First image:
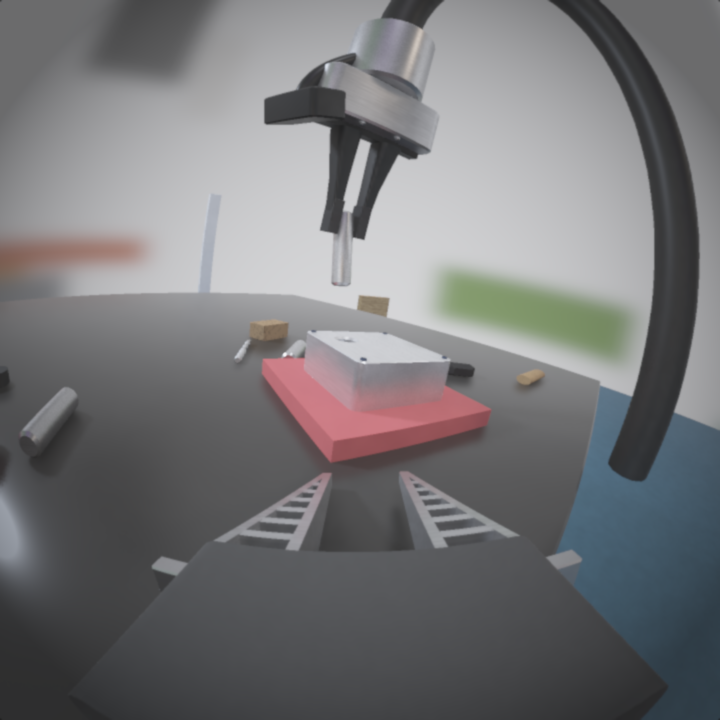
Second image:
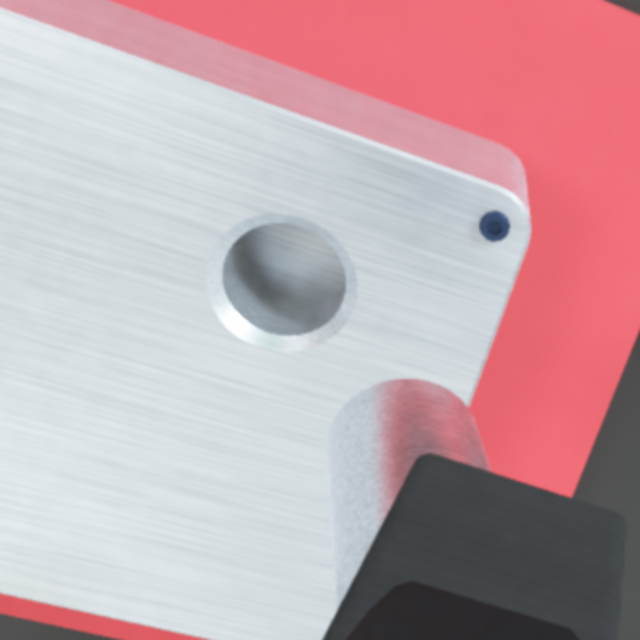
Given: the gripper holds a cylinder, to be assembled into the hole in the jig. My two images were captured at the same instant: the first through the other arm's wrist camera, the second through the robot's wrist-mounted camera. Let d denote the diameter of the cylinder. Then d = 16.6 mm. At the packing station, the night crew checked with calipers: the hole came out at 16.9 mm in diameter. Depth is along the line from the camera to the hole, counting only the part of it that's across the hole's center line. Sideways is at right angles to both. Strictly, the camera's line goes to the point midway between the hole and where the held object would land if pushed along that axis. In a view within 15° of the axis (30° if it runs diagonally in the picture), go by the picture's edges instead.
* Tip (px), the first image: [340, 285]
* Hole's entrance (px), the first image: [347, 339]
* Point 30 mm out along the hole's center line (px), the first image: [352, 301]
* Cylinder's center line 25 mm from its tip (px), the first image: [342, 256]
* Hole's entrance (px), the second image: [282, 284]
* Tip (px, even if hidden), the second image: [402, 438]
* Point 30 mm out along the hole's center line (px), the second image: [238, 360]
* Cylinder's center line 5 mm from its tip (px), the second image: [406, 458]
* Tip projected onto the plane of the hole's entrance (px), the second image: [424, 321]
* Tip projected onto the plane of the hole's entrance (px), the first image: [334, 333]
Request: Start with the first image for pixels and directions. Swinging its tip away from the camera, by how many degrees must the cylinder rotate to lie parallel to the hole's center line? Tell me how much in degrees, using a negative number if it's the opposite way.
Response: 7.3
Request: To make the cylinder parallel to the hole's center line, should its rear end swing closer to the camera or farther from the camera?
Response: Closer
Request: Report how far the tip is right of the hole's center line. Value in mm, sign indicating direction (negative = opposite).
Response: -10.7
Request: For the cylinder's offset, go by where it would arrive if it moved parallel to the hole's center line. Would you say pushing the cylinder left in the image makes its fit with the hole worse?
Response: Yes
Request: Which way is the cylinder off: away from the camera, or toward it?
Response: away
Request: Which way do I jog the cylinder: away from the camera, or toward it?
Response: toward
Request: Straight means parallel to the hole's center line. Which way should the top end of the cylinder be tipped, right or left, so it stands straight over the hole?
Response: It should be tipped right.
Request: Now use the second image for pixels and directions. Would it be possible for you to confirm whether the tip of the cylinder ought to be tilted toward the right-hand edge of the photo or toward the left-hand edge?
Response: It ought to be tilted toward the right-hand edge.
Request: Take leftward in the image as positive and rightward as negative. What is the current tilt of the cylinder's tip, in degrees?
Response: 9.0°
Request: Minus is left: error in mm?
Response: 20.0 mm
